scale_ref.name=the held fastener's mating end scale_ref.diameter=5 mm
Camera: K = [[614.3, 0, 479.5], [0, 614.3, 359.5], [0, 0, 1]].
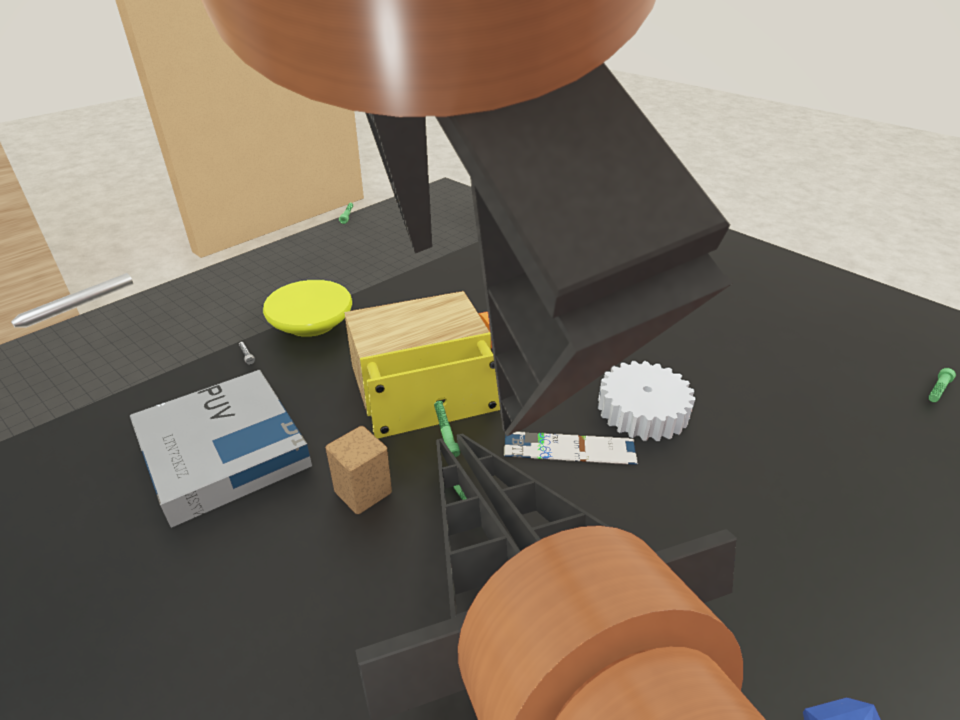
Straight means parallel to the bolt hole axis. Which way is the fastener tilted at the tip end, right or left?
Right
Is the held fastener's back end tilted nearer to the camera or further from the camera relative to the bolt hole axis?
Further
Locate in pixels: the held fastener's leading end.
[438, 403]
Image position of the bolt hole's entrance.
[441, 402]
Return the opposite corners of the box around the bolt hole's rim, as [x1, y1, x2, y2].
[436, 398, 446, 406]
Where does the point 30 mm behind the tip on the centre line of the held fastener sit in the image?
[452, 452]
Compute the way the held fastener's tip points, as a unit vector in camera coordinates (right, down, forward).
[-0.28, -0.76, 0.58]
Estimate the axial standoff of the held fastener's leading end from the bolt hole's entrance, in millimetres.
2.1 mm
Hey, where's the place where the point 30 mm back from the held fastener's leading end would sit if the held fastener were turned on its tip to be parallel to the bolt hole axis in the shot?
[455, 442]
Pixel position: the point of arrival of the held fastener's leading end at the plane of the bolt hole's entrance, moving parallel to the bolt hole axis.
[437, 401]
